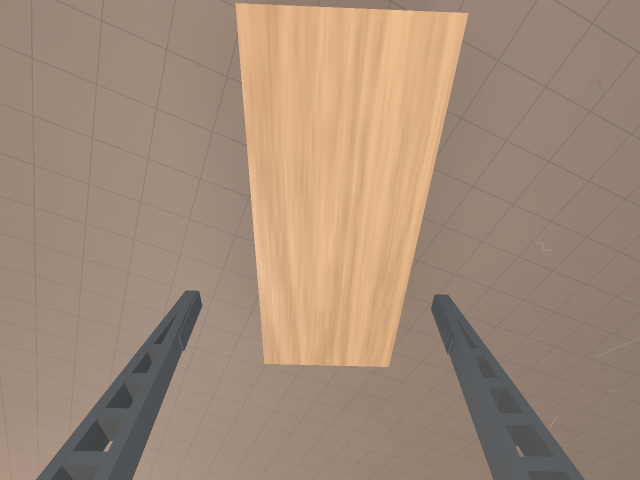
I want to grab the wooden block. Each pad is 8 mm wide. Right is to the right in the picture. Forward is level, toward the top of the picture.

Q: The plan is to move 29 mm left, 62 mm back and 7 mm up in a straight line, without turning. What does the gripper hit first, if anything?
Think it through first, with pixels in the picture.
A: Path of the gripper's tip: (317, 300) to (255, 408)
Height above the table: 32 mm to 40 mm
Nothing is in the way.
Answer: Nothing
